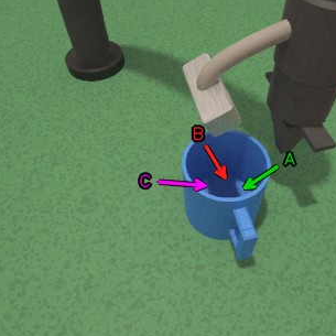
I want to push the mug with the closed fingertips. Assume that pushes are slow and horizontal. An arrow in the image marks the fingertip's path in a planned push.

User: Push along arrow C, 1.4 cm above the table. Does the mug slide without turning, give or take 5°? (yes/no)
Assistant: no

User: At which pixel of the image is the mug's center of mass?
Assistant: (224, 193)

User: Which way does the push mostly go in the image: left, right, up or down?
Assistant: right

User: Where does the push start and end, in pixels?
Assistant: From (159, 182) to (204, 185)
